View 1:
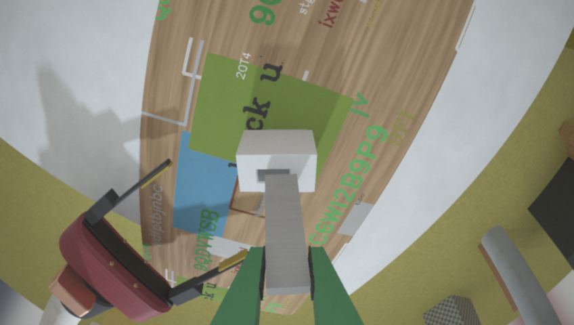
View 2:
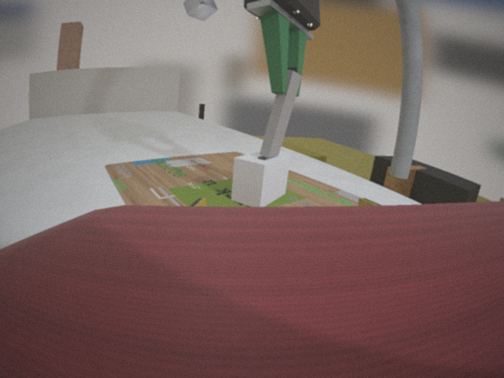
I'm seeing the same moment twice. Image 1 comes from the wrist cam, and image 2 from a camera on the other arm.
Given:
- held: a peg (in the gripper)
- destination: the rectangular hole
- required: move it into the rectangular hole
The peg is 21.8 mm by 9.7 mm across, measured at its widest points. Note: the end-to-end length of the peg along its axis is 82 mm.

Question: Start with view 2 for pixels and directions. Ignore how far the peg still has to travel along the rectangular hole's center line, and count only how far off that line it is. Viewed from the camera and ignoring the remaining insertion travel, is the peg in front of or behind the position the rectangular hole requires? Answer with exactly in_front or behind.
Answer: behind

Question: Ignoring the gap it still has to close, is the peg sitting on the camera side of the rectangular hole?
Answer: No

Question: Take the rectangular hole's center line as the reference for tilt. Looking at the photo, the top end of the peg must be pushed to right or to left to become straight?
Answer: left

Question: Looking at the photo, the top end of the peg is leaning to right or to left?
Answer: right

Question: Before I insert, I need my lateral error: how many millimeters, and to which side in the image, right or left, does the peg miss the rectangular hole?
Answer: 4 mm, right
